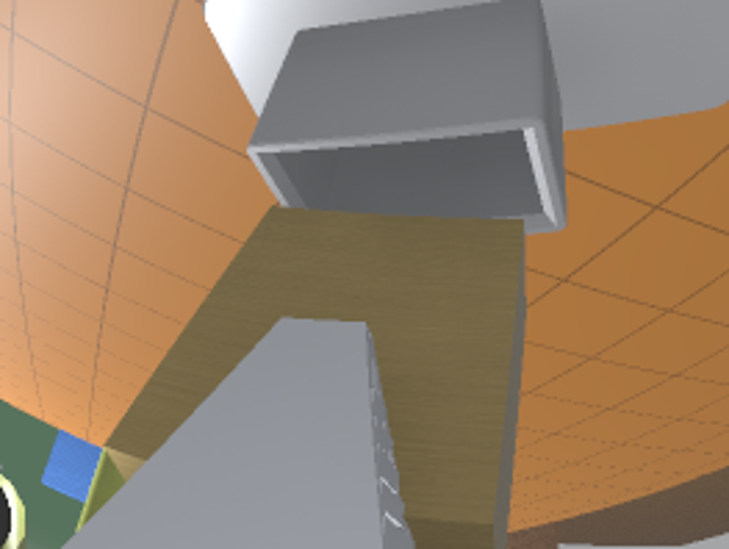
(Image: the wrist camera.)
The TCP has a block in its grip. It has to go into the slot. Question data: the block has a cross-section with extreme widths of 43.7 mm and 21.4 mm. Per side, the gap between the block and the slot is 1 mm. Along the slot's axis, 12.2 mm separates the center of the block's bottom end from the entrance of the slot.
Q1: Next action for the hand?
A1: Tilt the block's back end 7 degrees to the right and 19 degrees further from the camera, pivoting on its leading end. Roll it 8 degrees anticlockwise, as seen from its back end. Move the block 4.9 mm nearer to the camera. Then guide it straight in.

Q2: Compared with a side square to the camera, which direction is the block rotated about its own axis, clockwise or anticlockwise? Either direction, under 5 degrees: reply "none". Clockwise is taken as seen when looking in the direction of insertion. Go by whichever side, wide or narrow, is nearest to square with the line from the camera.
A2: Anticlockwise

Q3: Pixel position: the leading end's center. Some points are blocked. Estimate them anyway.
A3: (398, 265)

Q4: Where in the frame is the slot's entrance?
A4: (408, 194)

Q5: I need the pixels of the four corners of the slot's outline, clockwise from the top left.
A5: (270, 160), (522, 137), (544, 221), (318, 236)

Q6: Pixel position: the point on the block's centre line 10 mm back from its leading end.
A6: (385, 301)

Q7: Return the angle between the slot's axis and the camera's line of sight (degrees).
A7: 52

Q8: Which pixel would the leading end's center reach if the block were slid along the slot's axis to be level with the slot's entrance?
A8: (407, 210)

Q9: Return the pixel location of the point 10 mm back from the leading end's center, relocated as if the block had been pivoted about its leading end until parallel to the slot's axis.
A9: (391, 314)

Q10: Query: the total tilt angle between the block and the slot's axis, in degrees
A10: 20
